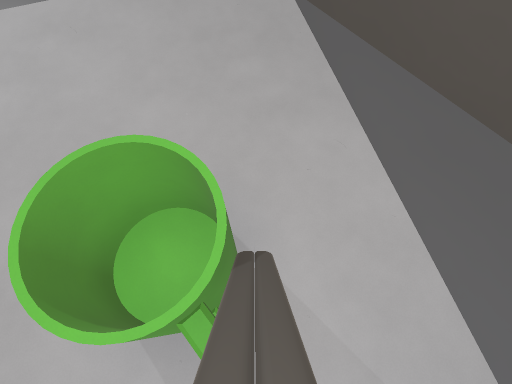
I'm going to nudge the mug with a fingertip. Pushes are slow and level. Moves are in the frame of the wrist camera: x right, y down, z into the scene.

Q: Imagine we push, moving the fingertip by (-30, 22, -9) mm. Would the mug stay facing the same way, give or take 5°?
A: No.
